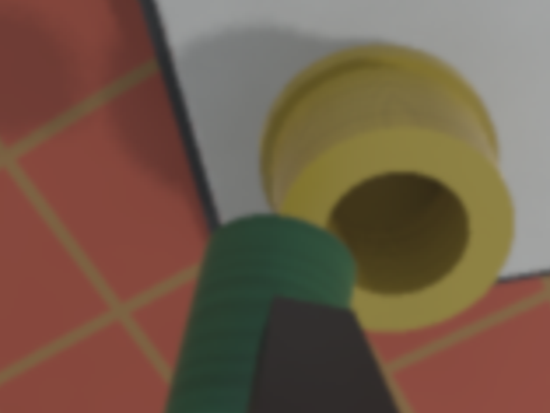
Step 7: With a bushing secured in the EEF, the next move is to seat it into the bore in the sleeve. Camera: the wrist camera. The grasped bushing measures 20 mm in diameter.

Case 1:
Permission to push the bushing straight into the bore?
No. Swing the bushing's rear end 13° right and 14° toward the camera, pivoting on its leading end. Move the bushing 16.5 mm right and 6.4 mm away from the camera. Then push it straight in.
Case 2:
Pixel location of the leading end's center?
[279, 266]
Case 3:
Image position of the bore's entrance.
[397, 235]
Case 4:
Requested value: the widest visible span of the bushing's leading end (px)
154
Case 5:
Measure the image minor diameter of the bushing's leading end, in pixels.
97
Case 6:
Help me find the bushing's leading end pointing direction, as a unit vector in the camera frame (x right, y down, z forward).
[0.17, -0.85, 0.49]
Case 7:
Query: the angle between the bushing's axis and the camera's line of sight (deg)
51
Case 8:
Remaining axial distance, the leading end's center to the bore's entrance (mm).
13.0 mm
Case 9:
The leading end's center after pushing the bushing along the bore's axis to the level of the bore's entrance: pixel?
[275, 214]
